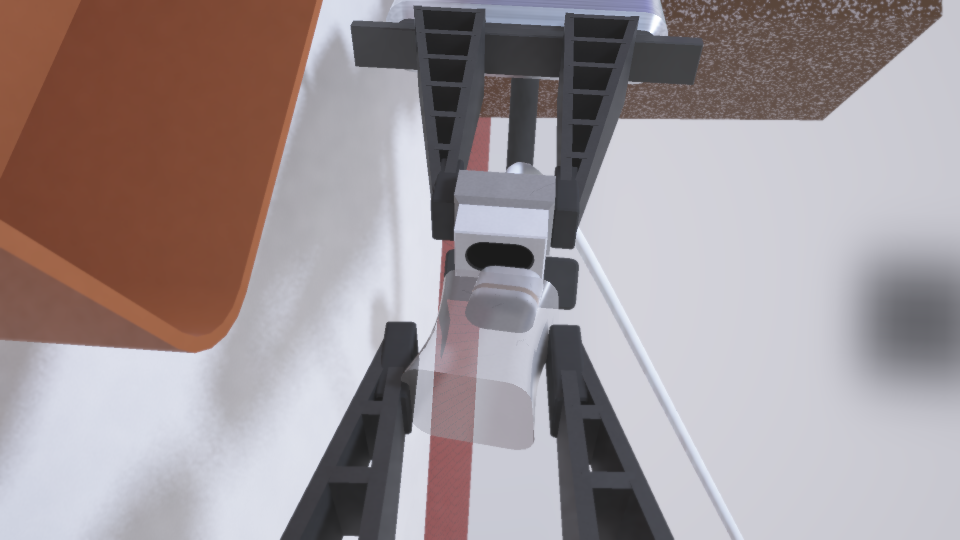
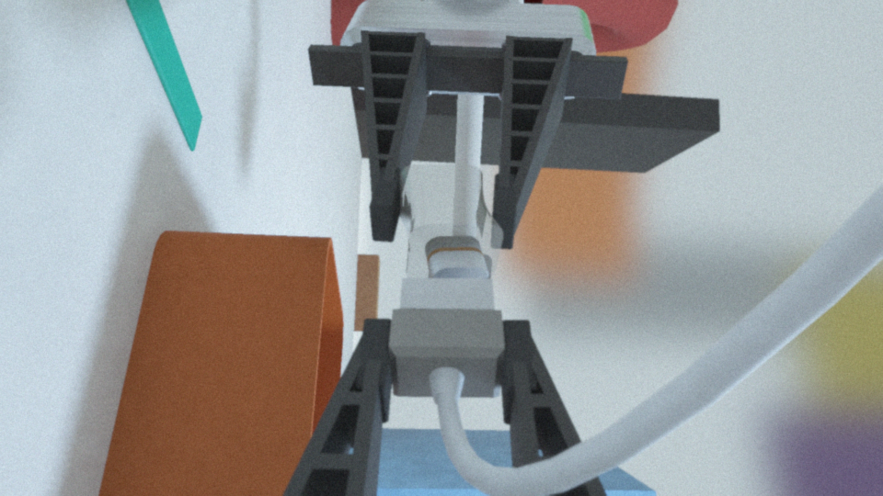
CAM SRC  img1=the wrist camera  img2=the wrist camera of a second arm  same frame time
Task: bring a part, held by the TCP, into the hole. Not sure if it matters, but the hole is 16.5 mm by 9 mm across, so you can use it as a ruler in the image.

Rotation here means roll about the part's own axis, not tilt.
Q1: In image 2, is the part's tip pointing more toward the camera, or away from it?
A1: Toward
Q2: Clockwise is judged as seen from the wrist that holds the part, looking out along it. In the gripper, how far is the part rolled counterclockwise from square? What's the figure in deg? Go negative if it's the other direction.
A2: 6
